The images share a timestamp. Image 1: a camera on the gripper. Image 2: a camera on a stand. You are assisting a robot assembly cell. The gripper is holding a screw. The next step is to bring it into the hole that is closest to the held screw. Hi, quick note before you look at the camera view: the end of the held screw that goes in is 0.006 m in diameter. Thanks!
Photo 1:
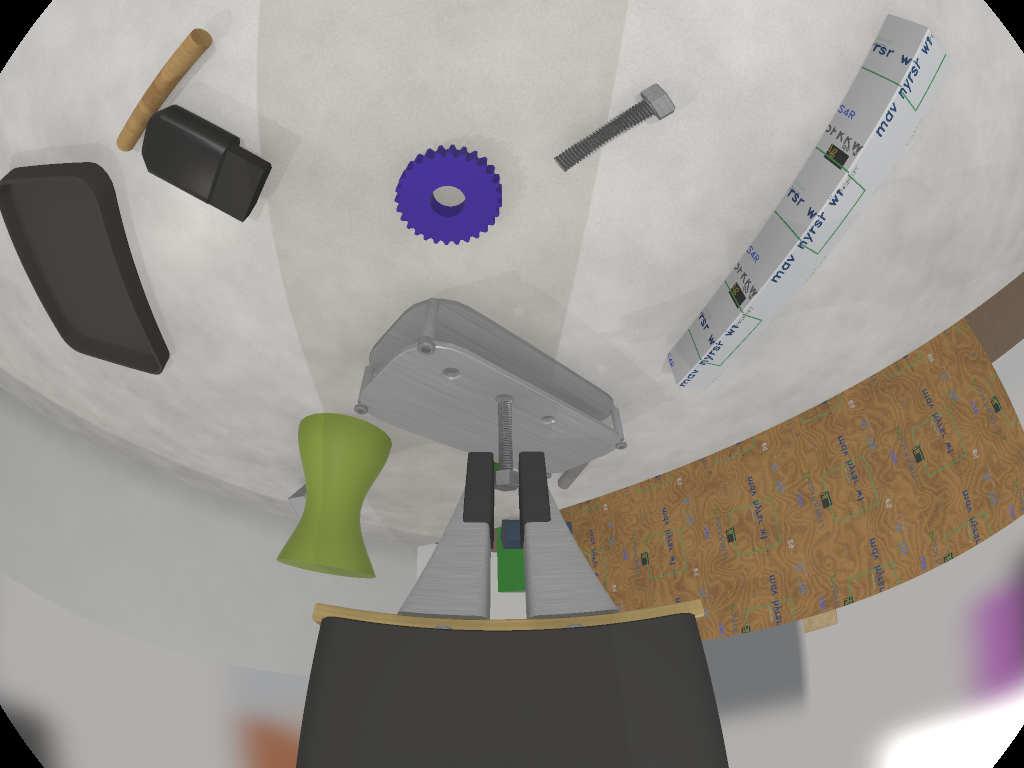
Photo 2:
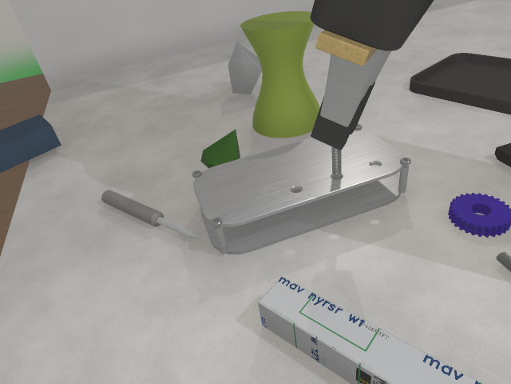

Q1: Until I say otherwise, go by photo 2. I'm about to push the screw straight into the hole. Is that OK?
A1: Yes. It's lined up and straight, so guide it straight in.
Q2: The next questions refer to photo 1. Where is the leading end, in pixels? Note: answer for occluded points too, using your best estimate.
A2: (504, 402)
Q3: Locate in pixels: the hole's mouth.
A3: (504, 399)
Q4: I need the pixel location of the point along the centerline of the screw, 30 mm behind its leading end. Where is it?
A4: (506, 467)
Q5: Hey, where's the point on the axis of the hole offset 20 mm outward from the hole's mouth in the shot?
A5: (505, 440)
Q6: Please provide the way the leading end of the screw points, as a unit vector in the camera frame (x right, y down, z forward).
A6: [-0.04, -0.83, 0.55]
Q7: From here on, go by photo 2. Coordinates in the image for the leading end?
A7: (336, 173)
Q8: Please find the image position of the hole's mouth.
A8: (336, 176)
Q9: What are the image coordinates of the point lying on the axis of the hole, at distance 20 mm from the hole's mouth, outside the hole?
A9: (336, 149)
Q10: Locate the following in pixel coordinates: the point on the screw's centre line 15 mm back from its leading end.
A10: (336, 153)
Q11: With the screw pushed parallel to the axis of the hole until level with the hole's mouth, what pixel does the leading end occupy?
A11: (336, 176)
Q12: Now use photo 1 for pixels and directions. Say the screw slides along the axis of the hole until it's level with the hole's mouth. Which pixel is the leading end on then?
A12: (504, 399)
